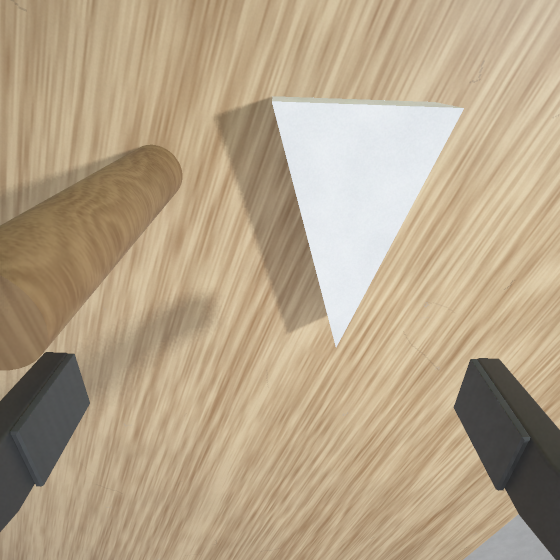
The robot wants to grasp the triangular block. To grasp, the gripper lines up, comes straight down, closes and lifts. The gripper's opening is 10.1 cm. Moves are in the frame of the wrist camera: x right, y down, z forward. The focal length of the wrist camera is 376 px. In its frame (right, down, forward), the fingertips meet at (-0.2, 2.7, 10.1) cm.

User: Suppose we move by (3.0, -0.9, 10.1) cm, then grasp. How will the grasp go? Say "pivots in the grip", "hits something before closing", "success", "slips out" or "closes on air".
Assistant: success

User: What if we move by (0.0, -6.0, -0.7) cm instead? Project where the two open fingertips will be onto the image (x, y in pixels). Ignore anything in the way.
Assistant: (69, 142) and (473, 151)

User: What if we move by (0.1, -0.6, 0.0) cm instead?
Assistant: (87, 354) and (464, 359)
